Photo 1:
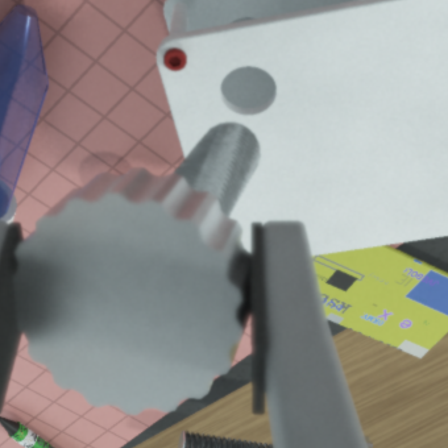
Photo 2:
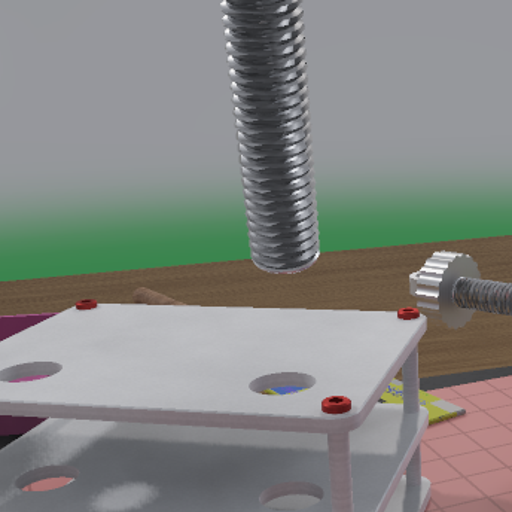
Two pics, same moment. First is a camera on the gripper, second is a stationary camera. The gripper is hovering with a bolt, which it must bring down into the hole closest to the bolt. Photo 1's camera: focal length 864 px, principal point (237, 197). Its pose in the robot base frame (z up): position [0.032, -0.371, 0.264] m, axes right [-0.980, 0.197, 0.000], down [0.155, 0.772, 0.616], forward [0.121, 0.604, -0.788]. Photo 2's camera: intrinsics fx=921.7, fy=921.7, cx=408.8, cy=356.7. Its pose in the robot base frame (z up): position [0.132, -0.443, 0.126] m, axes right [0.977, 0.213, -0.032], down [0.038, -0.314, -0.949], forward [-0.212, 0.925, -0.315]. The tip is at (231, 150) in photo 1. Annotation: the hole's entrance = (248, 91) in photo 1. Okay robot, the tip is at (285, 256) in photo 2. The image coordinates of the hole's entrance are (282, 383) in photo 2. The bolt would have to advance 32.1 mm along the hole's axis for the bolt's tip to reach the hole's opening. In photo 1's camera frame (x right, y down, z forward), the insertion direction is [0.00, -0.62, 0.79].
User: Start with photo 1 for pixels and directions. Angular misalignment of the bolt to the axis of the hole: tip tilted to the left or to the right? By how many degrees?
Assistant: right, 10.1°
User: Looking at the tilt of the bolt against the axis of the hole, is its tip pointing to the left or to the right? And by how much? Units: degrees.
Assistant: right, 10.1°
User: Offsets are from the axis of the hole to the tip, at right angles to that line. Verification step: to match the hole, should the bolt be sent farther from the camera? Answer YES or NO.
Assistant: YES
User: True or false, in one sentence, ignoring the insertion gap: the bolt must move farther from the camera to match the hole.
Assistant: True, it must move farther from the camera.
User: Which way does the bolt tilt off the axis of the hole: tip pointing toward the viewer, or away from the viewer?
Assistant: away
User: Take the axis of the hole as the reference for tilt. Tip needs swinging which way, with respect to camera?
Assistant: Toward the camera.
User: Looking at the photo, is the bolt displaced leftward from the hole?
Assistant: Yes
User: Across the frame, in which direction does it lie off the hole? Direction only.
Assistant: left
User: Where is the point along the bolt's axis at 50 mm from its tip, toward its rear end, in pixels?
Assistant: (186, 216)
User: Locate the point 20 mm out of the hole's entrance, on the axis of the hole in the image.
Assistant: (249, 129)
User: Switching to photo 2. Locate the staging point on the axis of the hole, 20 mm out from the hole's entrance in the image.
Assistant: (276, 303)
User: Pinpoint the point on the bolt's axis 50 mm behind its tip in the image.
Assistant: (265, 40)
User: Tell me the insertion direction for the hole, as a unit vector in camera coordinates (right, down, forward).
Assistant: [0.03, 0.95, 0.31]
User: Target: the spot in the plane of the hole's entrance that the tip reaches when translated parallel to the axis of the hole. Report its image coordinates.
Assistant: (295, 387)
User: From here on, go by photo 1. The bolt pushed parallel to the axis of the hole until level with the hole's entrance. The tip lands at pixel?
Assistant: (232, 85)
